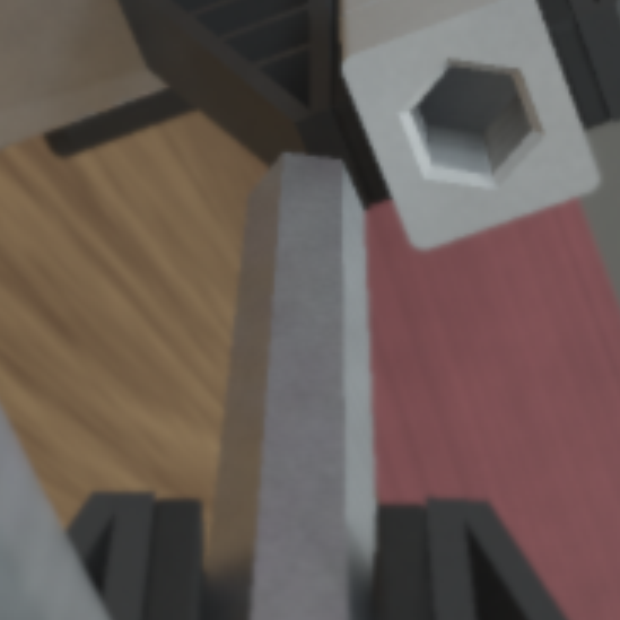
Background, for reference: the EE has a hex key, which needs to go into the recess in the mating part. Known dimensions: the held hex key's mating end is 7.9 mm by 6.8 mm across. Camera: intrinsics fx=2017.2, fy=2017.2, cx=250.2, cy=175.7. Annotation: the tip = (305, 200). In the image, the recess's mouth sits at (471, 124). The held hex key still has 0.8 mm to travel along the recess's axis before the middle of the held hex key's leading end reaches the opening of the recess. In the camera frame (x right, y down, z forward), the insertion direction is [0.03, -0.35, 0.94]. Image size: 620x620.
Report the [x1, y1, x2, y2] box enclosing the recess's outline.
[412, 69, 531, 177]

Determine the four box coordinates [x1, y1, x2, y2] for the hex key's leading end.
[258, 157, 353, 243]

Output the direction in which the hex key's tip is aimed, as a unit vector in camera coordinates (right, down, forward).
[0.04, -0.34, 0.94]

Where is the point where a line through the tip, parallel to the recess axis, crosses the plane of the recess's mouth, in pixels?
(306, 196)

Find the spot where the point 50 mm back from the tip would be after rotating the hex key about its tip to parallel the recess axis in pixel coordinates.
(299, 605)

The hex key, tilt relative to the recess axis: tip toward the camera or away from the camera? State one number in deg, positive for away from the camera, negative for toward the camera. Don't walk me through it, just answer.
1

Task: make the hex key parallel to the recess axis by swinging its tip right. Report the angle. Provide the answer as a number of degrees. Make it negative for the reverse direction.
0

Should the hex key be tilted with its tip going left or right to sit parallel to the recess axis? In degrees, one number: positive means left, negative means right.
0

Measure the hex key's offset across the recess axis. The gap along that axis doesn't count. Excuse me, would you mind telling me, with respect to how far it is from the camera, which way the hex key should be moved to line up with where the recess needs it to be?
Nearer the camera

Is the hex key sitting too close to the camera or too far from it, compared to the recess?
Too far

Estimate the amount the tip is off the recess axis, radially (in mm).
12.3 mm
